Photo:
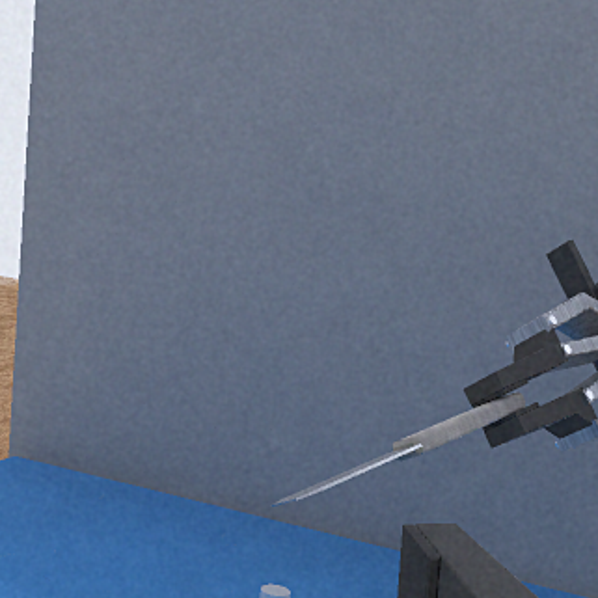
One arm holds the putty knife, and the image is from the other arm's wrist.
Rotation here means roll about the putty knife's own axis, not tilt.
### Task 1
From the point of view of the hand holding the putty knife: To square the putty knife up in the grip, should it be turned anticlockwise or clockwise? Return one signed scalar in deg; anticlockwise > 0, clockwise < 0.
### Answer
-8
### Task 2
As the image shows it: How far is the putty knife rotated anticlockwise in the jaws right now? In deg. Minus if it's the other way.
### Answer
-8
